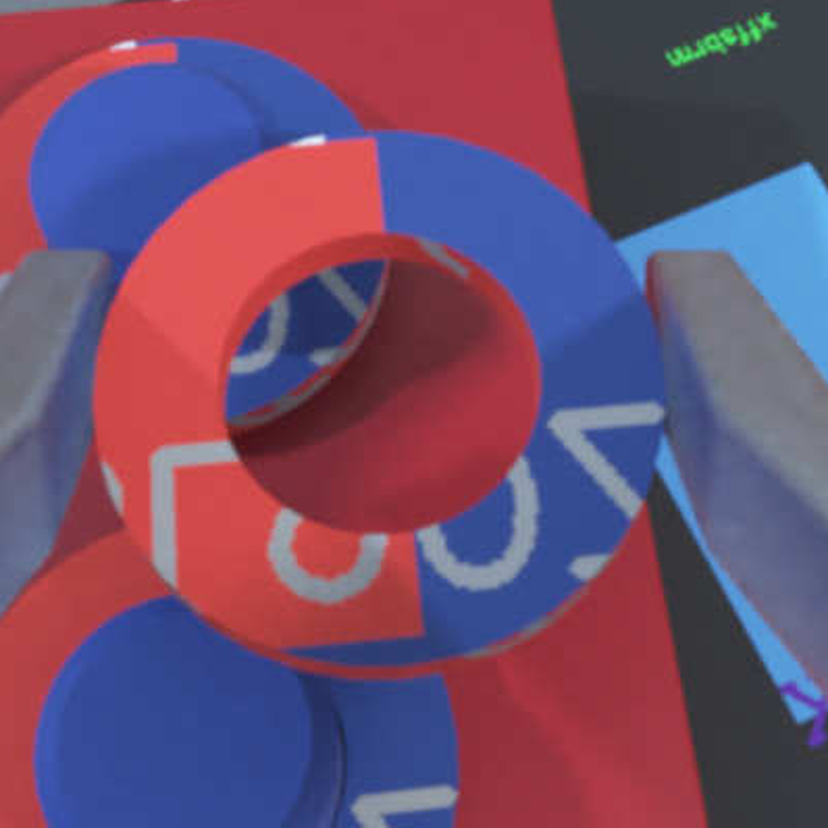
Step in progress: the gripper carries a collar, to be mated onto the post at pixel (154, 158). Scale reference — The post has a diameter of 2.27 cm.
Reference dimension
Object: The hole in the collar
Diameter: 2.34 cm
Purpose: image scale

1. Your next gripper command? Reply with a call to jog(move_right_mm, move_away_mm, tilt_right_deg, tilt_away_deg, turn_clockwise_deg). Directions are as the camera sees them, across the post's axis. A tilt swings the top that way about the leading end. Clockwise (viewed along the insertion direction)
jog(-14.8, 28.7, 1, 0, 0)
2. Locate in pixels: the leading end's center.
[380, 399]
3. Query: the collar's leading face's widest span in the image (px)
551
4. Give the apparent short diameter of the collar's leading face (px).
517
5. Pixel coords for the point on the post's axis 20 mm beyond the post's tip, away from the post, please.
[121, 28]
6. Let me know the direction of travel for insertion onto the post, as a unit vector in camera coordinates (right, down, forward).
[-0.01, 0.45, 0.89]
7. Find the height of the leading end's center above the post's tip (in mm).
8.8
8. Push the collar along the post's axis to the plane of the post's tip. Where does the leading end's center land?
[380, 438]
